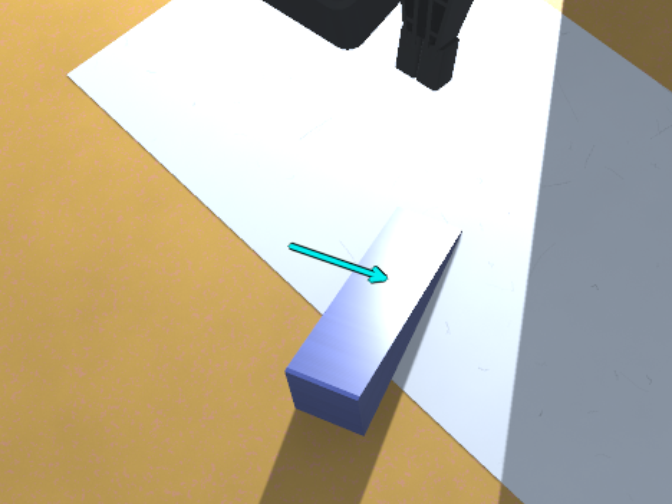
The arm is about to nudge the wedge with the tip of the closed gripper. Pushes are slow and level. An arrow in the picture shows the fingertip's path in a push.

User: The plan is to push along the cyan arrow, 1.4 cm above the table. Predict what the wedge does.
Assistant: It slides, and turns clockwise by about 25° (seen from above).
